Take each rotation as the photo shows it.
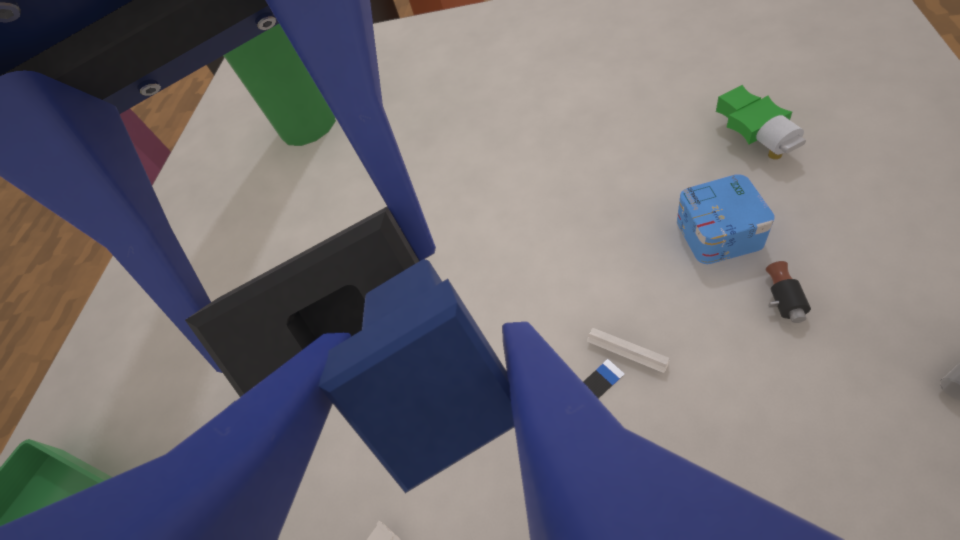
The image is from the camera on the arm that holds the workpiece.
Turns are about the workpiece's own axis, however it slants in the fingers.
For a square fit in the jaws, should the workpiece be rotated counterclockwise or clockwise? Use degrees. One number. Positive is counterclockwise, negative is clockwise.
-26.4

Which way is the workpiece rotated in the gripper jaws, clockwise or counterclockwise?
Counterclockwise
